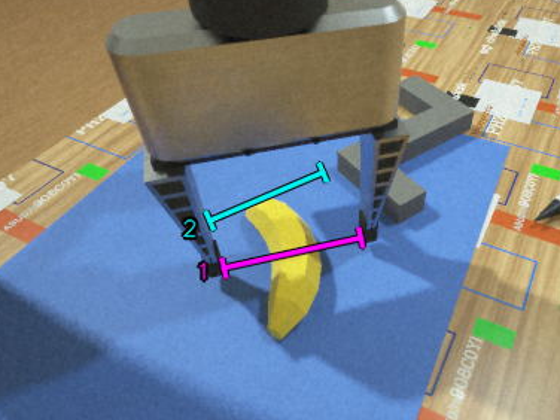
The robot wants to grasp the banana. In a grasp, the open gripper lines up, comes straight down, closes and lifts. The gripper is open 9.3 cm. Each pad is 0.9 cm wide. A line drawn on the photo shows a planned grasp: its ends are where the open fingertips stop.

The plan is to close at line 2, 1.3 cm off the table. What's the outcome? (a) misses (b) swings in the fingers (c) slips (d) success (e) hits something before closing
c
